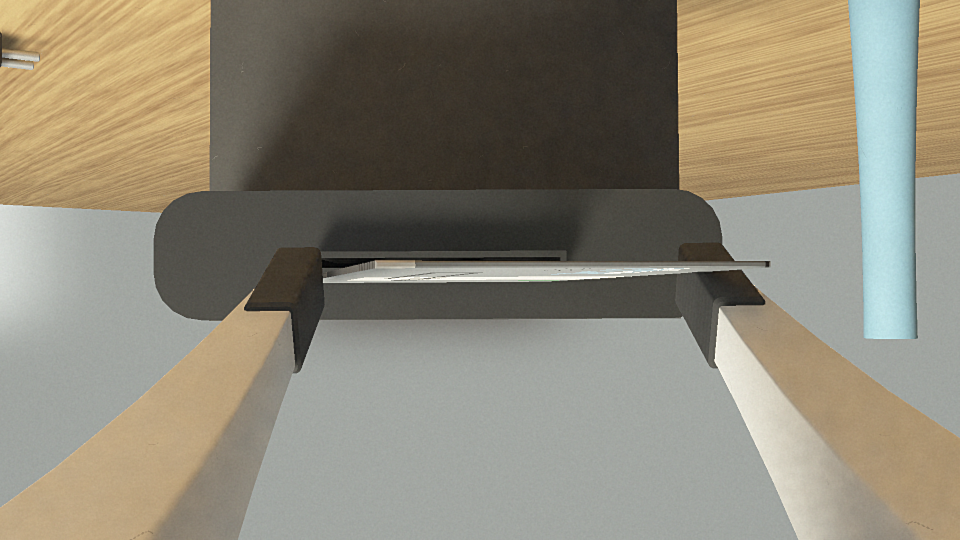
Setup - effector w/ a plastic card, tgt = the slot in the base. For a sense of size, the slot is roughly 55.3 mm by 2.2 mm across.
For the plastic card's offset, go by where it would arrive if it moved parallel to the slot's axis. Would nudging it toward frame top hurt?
No

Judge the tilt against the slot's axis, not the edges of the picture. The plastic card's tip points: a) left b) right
a

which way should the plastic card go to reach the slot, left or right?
right

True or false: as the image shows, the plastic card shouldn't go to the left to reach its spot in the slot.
True
